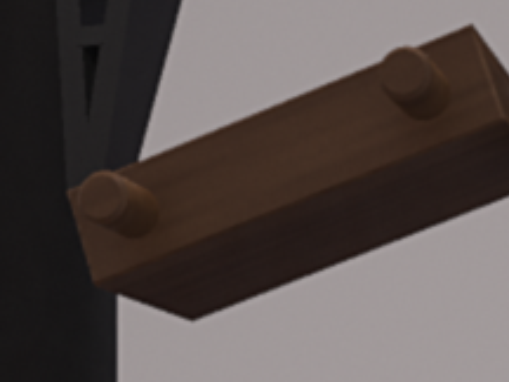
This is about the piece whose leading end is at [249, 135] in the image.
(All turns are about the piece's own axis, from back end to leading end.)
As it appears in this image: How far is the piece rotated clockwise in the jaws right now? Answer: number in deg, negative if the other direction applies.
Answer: -18

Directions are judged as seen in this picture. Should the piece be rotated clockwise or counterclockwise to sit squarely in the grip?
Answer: Clockwise

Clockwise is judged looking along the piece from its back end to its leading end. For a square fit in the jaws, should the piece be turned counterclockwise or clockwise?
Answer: Counterclockwise

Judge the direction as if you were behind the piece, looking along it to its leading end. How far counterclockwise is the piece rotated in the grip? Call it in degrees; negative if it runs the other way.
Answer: -18
